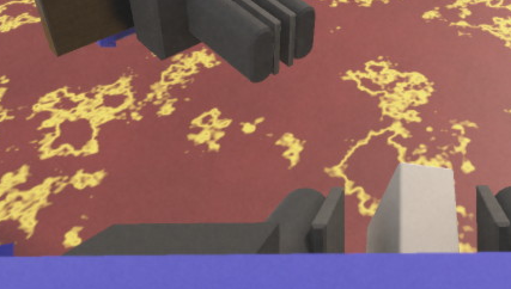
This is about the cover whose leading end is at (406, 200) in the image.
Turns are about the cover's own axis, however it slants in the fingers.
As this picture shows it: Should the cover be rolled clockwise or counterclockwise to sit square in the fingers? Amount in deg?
Counterclockwise, 15°
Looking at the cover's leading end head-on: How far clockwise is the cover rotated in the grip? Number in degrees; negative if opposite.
-15
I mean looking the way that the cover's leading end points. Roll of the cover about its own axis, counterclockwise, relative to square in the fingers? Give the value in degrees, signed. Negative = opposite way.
-15
